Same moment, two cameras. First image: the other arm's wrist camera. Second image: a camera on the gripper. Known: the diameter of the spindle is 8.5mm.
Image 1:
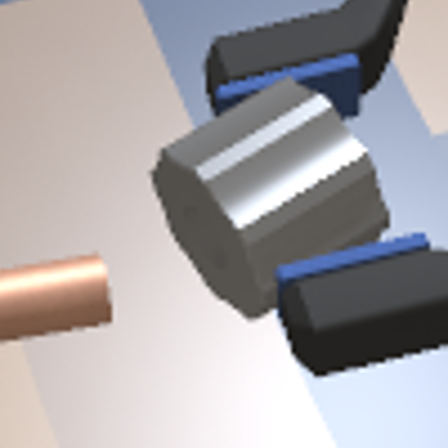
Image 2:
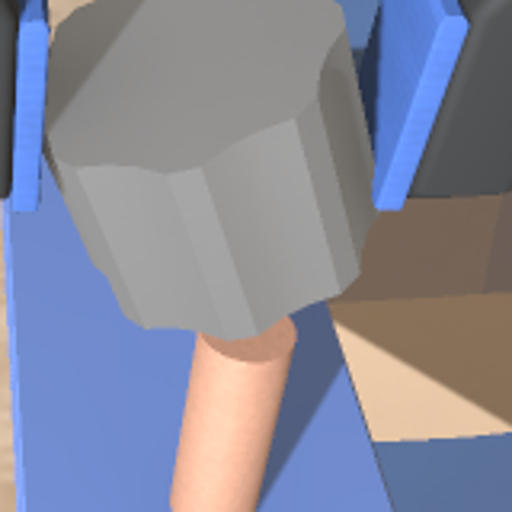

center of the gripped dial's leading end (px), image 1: (205, 237)
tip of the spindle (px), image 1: (103, 288)
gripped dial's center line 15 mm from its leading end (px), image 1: (306, 175)
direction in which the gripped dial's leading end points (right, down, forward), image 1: [-0.84, 0.47, -0.25]
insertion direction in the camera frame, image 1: [-0.98, 0.16, -0.11]
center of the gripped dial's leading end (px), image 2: (232, 228)
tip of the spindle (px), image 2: (247, 329)
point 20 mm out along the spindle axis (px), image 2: (284, 145)
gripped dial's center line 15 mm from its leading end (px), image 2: (187, 94)
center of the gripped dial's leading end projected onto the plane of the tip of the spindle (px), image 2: (211, 345)
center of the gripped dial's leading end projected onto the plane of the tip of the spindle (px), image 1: (97, 255)
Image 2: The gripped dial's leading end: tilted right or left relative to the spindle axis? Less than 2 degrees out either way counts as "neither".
right
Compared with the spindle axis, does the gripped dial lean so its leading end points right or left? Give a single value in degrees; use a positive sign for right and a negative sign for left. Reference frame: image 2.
18.5
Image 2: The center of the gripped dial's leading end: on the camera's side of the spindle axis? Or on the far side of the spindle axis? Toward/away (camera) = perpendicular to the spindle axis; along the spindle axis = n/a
camera's side
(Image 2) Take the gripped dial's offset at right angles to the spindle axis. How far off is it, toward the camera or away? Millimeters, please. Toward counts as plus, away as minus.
+2.9 mm
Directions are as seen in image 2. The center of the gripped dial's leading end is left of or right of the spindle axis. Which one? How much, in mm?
left, 2.7 mm
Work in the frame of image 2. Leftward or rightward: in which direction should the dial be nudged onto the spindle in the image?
Rightward
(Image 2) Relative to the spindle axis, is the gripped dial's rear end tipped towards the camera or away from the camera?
towards
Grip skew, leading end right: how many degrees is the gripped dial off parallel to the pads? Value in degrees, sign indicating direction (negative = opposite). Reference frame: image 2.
21.0
